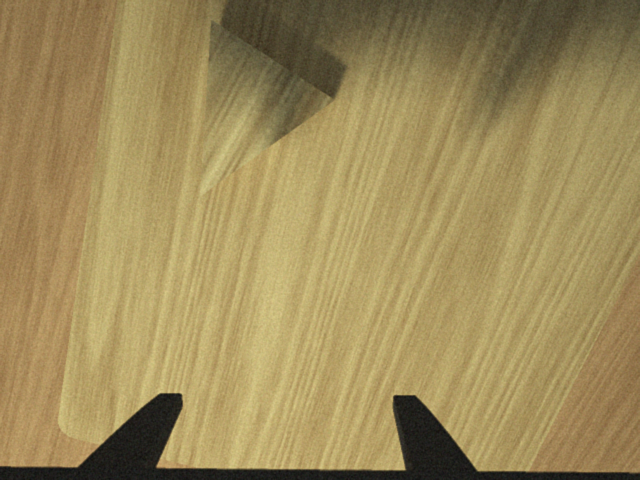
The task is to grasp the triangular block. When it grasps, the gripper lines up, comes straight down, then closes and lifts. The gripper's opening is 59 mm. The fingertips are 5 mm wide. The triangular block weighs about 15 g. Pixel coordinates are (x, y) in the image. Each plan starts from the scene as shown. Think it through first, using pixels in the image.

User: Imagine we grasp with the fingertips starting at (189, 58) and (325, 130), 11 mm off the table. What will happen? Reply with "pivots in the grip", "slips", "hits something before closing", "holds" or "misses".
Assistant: Way in: clear.
The fingers overlap it by 4 mm from their tips.
Width at the pads: 43 mm
Once gripped, the pads press on it about 25° from head-on.
Weight: about 15 g
Center of mass: (251, 108), 7 mm horizontally from the middle of where it's gripped
The pads can hold that.
Answer: holds

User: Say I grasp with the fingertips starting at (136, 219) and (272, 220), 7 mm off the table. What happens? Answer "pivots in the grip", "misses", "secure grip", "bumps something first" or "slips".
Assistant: Way in: clear.
Between the pads: nothing. They close 9 mm to the side of it.
Answer: misses

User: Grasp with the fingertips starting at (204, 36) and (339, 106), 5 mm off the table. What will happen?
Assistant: Way in: clear.
The fingers overlap it by 10 mm from their tips.
Width at the pads: 51 mm
Once gripped, the pads press on it about 10° from head-on.
Weight: about 15 g
Center of mass: (251, 108), 19 mm horizontally from the middle of where it's gripped
The pads can hold that.
Answer: It's held firmly, and lifts cleanly.
